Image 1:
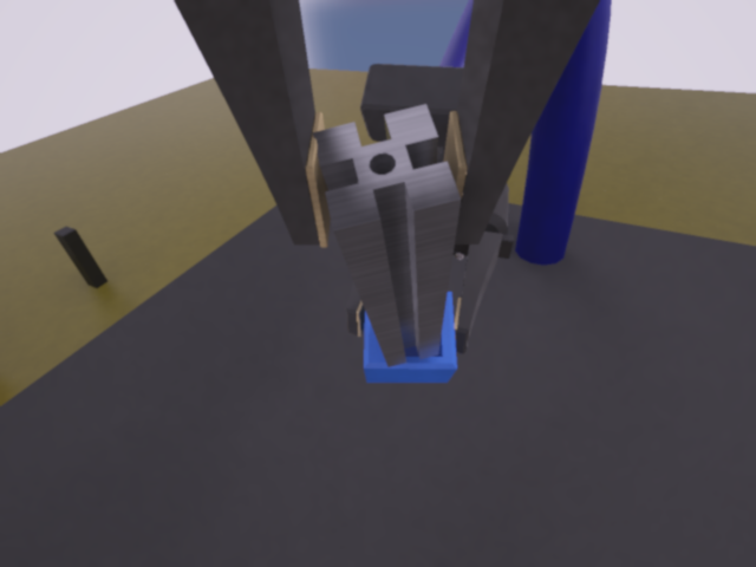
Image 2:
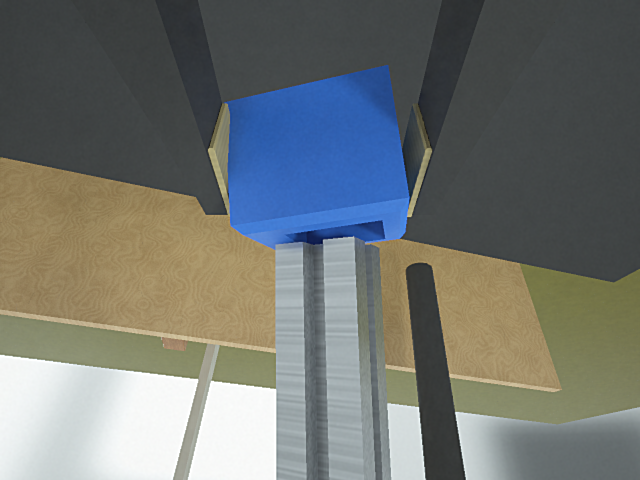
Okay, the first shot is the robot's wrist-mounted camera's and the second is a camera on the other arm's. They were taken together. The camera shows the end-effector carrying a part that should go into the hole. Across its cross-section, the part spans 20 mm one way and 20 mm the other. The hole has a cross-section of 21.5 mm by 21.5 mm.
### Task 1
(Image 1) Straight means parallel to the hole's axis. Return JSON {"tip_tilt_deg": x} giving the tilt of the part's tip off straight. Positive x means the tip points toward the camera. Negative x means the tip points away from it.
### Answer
{"tip_tilt_deg": -2}
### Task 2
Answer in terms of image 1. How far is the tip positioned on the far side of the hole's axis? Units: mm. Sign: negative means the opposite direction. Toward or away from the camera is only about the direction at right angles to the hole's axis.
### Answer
-3.7
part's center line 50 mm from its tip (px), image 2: (336, 460)
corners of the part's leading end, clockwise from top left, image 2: (275, 244), (354, 236), (379, 247), (312, 253)
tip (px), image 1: (406, 336)
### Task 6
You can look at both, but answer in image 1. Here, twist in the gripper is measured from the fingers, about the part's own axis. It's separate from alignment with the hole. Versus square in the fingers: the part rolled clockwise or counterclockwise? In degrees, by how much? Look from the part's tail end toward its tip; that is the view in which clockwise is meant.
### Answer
counterclockwise, 13°
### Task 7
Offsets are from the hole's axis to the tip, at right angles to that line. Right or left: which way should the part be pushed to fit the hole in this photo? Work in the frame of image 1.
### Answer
It should be pushed to the right.
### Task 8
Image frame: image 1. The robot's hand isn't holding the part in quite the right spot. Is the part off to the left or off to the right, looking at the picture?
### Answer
It's off to the left.
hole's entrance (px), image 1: (414, 330)
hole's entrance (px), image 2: (339, 237)
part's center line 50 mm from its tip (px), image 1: (400, 290)
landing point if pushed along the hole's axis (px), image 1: (406, 337)
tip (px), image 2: (330, 246)
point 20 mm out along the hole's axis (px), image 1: (417, 313)
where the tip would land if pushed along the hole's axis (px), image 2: (329, 241)
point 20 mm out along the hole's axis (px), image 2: (349, 320)
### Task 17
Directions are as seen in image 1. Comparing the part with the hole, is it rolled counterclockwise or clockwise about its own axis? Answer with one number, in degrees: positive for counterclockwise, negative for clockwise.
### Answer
13
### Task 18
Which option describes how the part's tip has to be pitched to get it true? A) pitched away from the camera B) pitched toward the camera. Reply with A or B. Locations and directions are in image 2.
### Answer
A
